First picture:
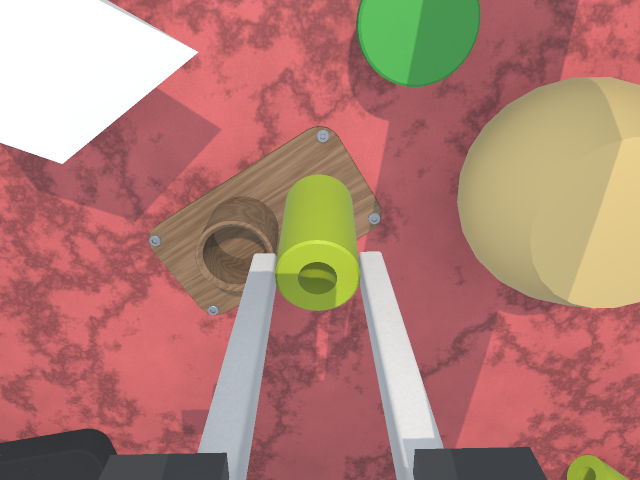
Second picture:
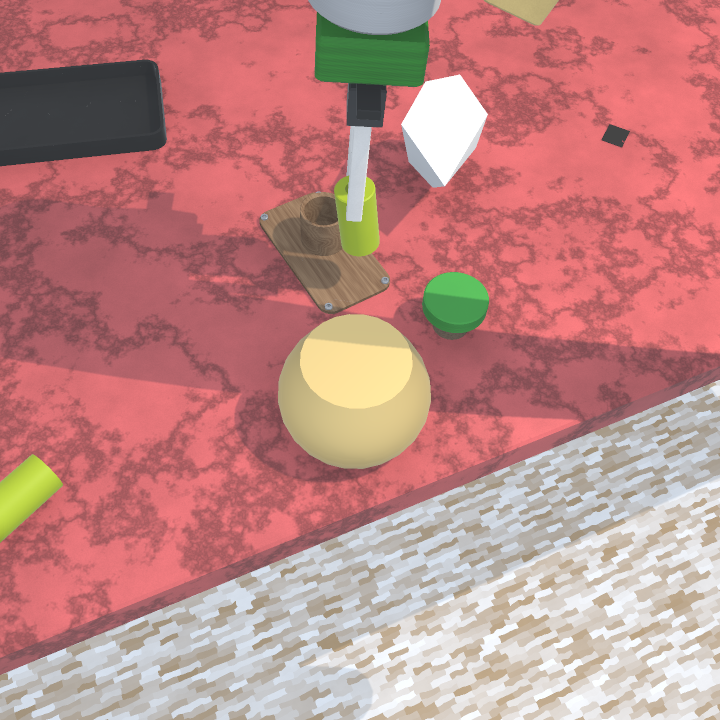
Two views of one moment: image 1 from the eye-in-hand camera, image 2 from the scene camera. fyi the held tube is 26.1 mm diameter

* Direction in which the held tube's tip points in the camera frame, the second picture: [0.07, 0.56, 0.83]
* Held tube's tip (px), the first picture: (319, 205)
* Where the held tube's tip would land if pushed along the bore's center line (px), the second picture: (360, 249)
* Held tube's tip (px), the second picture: (360, 241)
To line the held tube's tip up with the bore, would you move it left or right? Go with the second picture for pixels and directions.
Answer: Left
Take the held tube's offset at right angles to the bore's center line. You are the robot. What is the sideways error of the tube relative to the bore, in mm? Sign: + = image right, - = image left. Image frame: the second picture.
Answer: +26.0 mm
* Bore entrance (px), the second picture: (323, 209)
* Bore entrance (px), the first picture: (234, 257)
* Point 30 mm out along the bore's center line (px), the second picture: (323, 178)
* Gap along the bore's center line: 7.6 mm
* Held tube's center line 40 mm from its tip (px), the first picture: (317, 260)
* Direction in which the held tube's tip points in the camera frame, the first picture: [0.01, -0.50, 0.86]
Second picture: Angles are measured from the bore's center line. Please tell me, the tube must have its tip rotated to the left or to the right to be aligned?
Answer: To the left.
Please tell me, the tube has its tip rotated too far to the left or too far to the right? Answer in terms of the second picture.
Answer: Too far to the right.
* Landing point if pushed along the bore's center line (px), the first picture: (318, 199)
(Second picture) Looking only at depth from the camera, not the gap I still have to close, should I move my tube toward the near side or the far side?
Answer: Toward the far side.
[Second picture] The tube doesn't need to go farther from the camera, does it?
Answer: Yes, it does.
